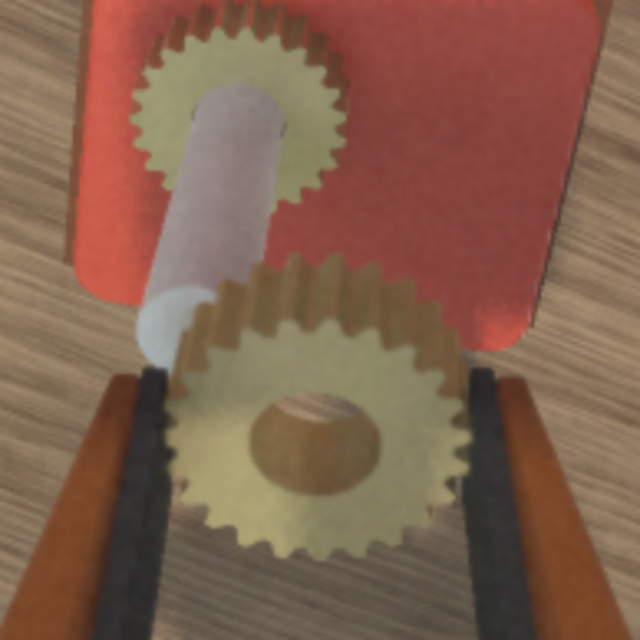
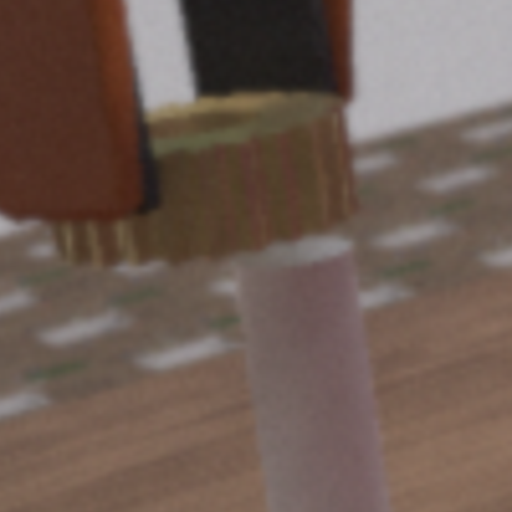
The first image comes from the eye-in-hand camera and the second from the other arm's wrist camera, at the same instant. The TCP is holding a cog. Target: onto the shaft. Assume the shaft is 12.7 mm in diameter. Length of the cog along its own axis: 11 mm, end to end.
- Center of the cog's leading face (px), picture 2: [208, 229]
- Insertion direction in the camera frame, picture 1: [0.02, -0.40, 0.92]
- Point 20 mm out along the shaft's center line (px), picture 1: [165, 466]
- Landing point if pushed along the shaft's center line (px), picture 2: [217, 289]
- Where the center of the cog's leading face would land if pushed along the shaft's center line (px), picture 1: [323, 335]
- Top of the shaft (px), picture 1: [193, 334]
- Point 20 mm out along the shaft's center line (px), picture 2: [264, 65]
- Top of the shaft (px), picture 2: [291, 253]
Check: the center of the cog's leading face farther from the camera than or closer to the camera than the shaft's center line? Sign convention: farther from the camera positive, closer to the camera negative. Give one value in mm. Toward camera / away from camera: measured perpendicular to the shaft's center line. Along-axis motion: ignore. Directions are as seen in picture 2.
-11.9
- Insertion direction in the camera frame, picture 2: [0.13, 0.98, 0.13]
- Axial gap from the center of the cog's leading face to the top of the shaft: 6.2 mm
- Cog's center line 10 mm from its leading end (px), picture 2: [194, 131]
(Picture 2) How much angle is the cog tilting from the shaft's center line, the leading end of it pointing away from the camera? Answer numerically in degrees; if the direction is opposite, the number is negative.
0
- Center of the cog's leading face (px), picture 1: [320, 372]
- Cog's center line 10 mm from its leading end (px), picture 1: [315, 439]
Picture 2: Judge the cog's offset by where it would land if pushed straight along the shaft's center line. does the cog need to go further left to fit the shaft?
no
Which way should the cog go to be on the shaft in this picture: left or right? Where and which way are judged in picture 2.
right
